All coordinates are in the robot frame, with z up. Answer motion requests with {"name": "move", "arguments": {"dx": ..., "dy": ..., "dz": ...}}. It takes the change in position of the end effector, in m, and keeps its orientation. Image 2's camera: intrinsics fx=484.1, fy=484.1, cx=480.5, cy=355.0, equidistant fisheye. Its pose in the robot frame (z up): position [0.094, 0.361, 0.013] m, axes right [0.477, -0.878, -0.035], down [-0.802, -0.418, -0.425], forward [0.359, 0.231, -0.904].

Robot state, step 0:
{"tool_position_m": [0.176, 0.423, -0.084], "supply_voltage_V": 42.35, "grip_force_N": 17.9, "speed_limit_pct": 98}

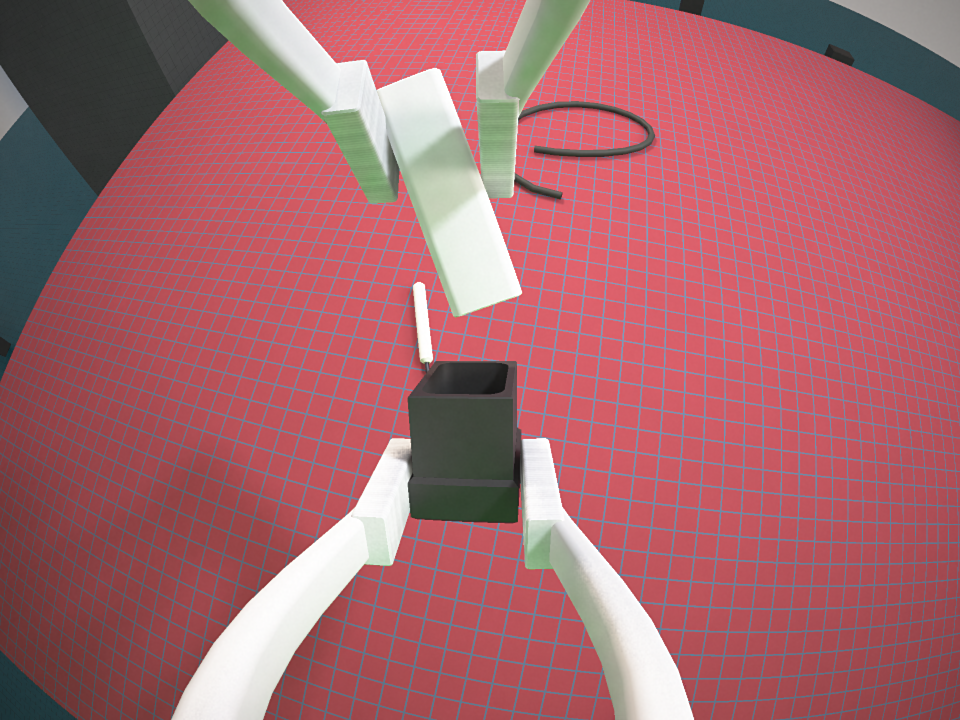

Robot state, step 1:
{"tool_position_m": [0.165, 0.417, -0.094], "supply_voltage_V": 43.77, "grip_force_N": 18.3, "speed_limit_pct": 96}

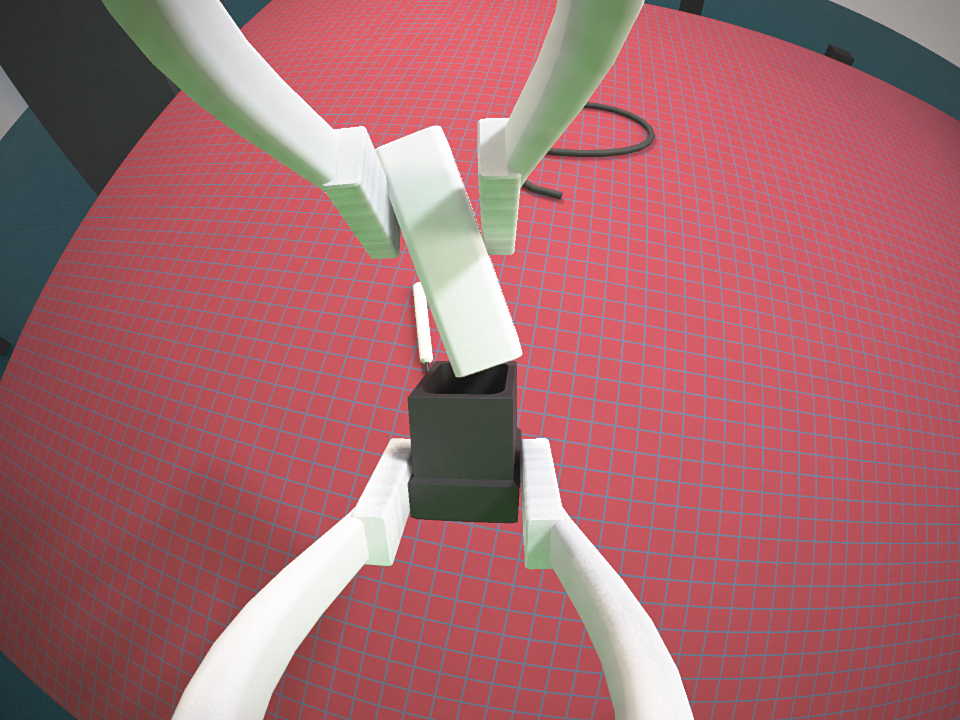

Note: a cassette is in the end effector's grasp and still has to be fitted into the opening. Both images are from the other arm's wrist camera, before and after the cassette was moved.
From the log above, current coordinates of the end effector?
[0.165, 0.417, -0.094]
